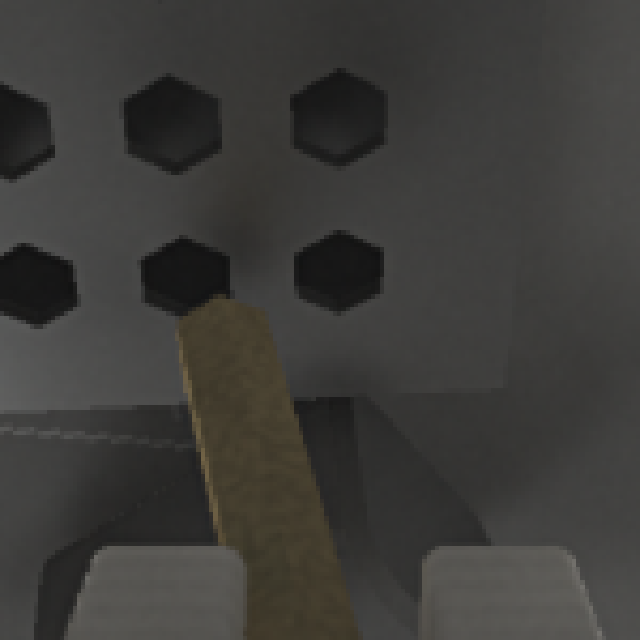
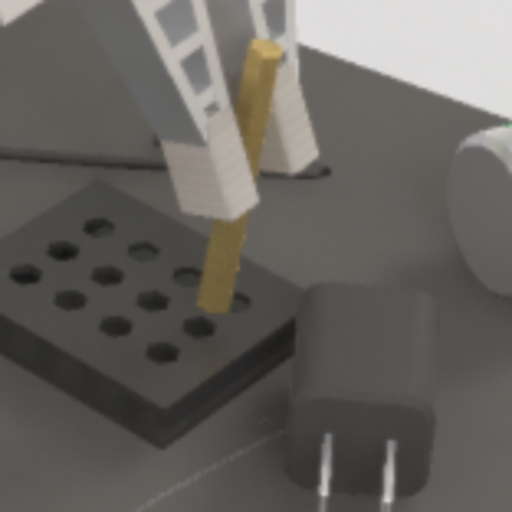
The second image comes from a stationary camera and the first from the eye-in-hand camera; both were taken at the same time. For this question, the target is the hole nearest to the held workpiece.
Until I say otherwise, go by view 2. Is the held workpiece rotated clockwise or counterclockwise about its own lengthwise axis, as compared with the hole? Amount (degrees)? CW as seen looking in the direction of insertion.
0°
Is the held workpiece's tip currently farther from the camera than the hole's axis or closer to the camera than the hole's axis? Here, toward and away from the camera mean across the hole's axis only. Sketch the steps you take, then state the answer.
View 2: tip at x=213, y=305, hole at x=199, y=327
View 1: tip at x=221, y=332, hole at x=186, y=279
Let g be the gap along the axis, d the offset away from view 2's camera, and s the offset to the right in view 2
s ≈ 2.7 mm
In view 2 it looks 4.8 mm out along the axis: 0.78 g + 0.62 d = 4.8
In view 1 it looks 3.9 mm out along the axis: 0.56 g - 0.56 d + 0.62 s = 3.9
Solving: g = 5.2 mm, d = 1.2 mm
Final answer: Farther
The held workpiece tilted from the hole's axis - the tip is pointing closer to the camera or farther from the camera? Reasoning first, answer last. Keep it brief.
Tip at x=213, y=305
50 mm back along its center line: x=253, y=105
If it were straight, that would be at x=226, y=113
The difference has a component of 11.8 px farther from the camera
At about 2.73 px/mm, that's 11.8 / 2.73 = 4.3 mm
Its tail end leans asin(4.3 / 50) = 5° that way, so its tip points closer to the camera
Final answer: Closer
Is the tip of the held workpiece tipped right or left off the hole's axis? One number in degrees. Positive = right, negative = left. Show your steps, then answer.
Tip at x=213, y=305
50 mm back along its center line: x=253, y=105
If it were straight, that would be at x=226, y=113
The difference has a component of 27.1 px right
At about 4.9 px/mm, that's 27.1 / 4.9 = 5.5 mm
Its tail end leans asin(5.5 / 50) = 6° that way, so its tip points left
Final answer: -6
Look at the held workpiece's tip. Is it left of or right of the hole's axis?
Right
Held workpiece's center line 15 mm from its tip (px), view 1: x=254, y=465
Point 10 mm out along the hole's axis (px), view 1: x=185, y=357
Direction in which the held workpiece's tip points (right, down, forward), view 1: [-0.21, -0.70, 0.68]
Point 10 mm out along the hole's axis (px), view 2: x=201, y=290
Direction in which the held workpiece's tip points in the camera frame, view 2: [-0.15, 0.85, 0.51]
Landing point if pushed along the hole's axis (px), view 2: x=211, y=324
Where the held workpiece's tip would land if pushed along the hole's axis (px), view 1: x=220, y=293
